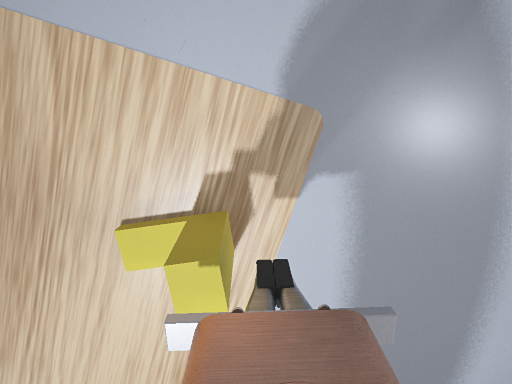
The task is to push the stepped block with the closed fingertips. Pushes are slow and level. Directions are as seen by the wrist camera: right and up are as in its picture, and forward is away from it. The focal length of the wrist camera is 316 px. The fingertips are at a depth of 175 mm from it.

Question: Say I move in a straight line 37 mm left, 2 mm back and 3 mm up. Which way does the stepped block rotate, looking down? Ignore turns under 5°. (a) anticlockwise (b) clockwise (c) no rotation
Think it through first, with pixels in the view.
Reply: The push goes from (272, 268) to (204, 263).
In the view, it goes mostly left.
The center of mass is at (194, 253). Projected to the push's height, it's at (184, 281).
The push's line passes above the center of mass.
Pushing left, above the center of mass, turns it counterclockwise.
Answer: a

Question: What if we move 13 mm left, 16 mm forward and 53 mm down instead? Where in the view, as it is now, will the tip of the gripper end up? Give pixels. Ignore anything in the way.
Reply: (248, 349)

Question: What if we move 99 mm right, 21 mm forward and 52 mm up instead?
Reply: (431, 176)

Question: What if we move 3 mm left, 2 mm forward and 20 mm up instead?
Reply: (266, 232)
